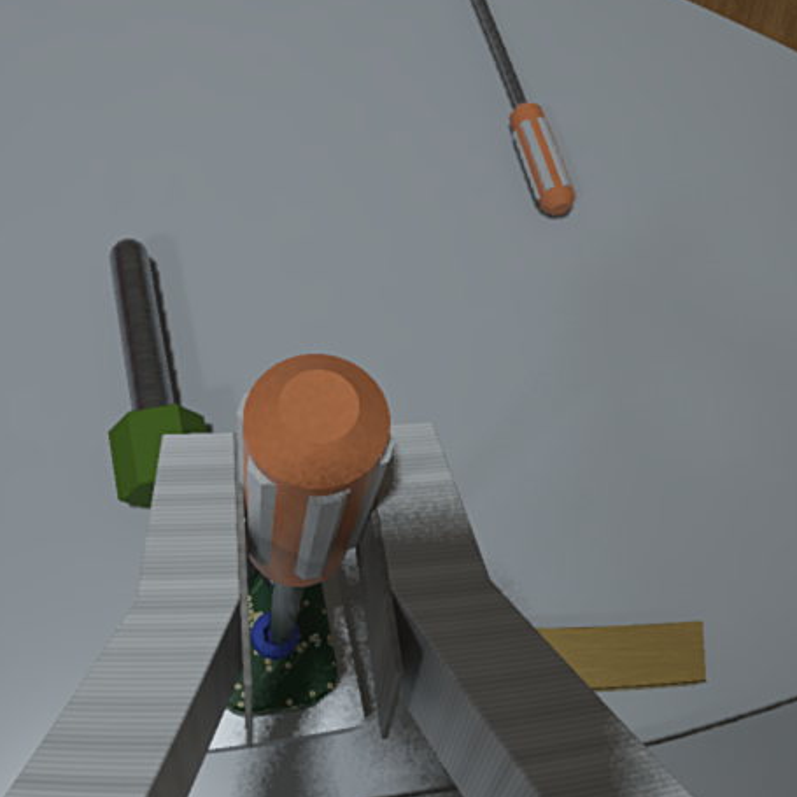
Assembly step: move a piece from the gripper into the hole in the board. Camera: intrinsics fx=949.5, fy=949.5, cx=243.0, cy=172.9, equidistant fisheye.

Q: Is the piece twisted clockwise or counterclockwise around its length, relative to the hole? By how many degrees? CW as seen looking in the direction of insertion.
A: Clockwise, 6°
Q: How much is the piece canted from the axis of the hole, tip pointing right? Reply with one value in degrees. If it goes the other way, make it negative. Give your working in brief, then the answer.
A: Tip at (280,634)
50 mm back along its center line: (290,579)
If it were straight, that would be at (291,583)
The difference has a component of 1.0 px left
At about 6.91 px/mm, that's 1.0 / 6.91 = 0.1 mm
Its tail end leans asin(0.1 / 50) = 0° that way
=> 0
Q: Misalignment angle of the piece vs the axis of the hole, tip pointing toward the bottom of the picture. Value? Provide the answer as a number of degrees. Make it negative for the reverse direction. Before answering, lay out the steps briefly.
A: Tip at (280,634)
50 mm back along its center line: (290,579)
If it were straight, that would be at (291,583)
The difference has a component of 4.4 px toward the top of the picture
At about 6.56 px/mm, that's 4.4 / 6.56 = 0.7 mm
Its tail end leans asin(0.7 / 50) = 1° that way, so its tip points toward the bottom of the picture
=> 1
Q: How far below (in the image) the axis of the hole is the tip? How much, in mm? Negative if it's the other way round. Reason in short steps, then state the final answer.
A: Tip at (280,634), hole at (275,633)
Gap along the axis ≈ 9.8 mm
Pushed straight in, it lands at (278,641)
Its miss has a component of 8.2 px toward the bottom of the picture
Scale that way ≈ 4.68 px/mm
Offset = 8.2 / 4.68 = 1.8 mm
=> 1.8
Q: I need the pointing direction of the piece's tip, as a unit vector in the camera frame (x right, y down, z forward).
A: [0.01, 0.61, 0.80]
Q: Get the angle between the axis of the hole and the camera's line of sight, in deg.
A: 9°
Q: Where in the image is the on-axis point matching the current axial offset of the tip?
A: (276,625)
